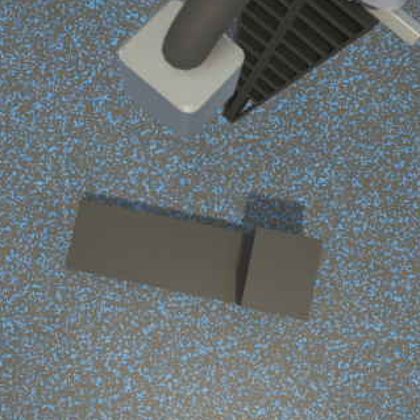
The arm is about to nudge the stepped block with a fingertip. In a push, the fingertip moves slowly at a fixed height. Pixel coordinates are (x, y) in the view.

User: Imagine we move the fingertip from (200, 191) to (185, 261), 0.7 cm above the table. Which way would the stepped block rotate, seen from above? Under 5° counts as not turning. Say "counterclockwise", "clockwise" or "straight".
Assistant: counterclockwise
